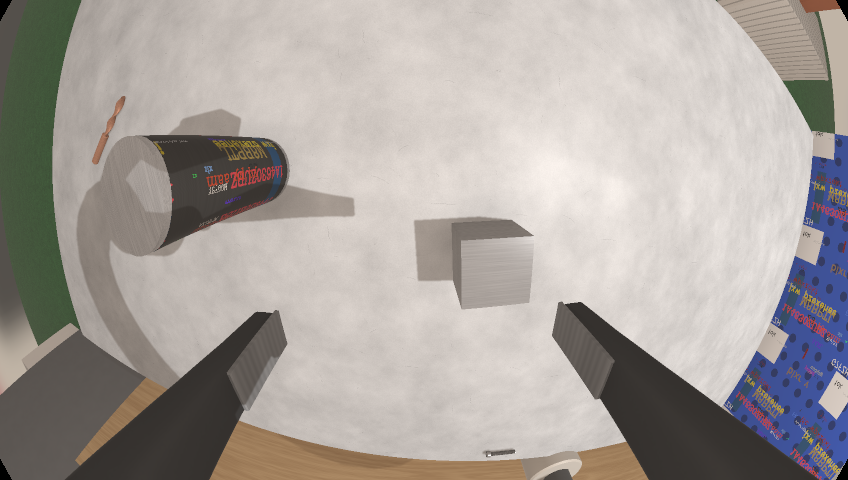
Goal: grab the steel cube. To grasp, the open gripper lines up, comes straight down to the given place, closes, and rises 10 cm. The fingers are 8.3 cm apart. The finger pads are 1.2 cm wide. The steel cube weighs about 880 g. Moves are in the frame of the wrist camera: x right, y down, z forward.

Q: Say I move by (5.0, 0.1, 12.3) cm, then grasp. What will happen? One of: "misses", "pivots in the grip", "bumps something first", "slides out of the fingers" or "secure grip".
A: secure grip
